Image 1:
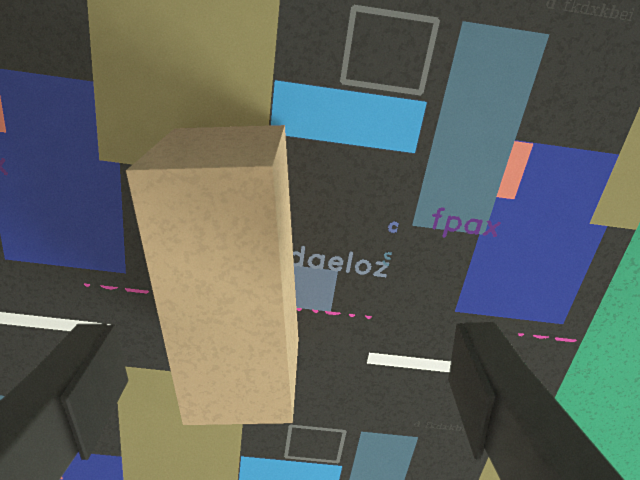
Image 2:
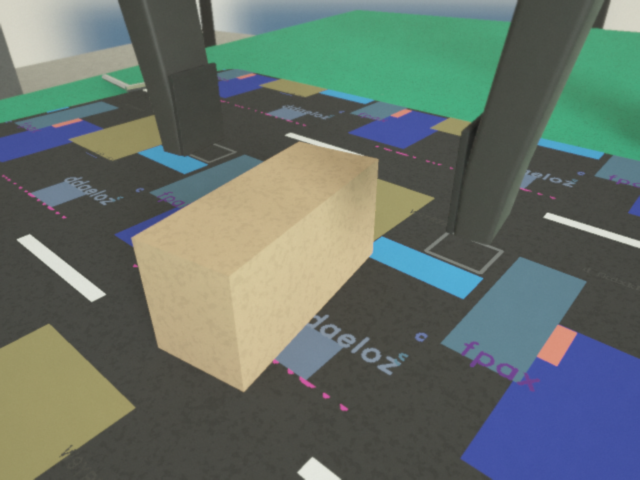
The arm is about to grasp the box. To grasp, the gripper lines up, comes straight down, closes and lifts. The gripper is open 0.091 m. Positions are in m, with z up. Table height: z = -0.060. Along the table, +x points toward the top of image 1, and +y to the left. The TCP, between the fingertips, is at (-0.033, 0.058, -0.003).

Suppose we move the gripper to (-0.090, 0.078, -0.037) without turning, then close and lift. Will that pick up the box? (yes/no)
no
